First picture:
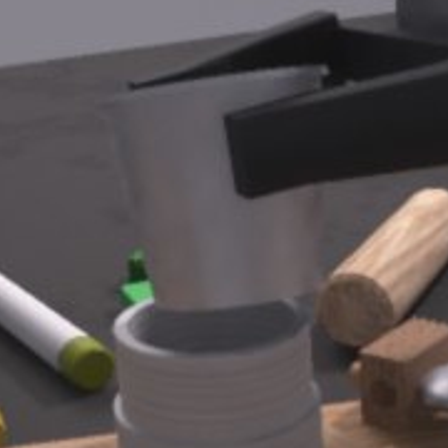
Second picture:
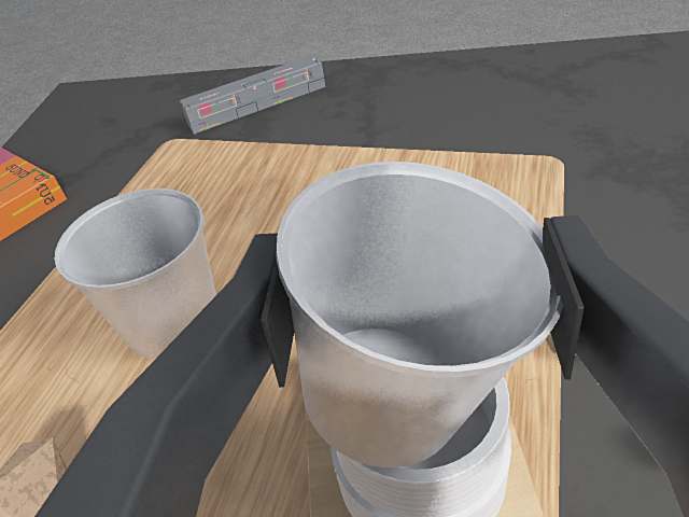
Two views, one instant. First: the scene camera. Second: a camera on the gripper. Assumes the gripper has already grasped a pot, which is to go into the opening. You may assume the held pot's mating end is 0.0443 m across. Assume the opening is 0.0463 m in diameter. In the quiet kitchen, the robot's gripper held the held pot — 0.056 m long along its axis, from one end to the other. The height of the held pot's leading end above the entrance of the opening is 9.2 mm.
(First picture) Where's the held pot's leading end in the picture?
[238, 294]

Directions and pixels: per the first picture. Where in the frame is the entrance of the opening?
[210, 319]

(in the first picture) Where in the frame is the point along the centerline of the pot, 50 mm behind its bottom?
[212, 107]

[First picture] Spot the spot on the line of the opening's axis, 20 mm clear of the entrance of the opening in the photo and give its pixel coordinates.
[205, 250]

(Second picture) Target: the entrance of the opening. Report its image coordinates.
[415, 394]

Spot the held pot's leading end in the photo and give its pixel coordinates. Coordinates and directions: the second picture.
[381, 391]

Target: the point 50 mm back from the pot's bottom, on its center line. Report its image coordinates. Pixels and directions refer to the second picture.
[415, 269]

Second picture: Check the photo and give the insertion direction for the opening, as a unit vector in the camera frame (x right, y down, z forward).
[0.12, 0.72, 0.68]

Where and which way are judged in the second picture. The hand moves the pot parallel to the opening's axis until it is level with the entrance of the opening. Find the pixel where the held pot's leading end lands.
[384, 409]

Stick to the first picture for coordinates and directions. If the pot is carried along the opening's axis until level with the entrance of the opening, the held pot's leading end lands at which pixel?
[240, 326]

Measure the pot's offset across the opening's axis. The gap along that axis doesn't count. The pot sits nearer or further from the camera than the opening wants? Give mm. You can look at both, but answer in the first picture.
Nearer, 7 mm.

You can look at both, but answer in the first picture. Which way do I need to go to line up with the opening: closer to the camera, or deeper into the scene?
Deeper into the scene.

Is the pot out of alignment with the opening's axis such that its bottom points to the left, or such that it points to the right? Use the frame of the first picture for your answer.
Right

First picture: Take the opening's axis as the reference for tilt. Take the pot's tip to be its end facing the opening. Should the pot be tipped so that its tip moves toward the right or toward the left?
Its tip should move toward the left.

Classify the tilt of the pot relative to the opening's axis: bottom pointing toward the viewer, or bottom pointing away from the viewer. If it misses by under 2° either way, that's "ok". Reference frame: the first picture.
Toward
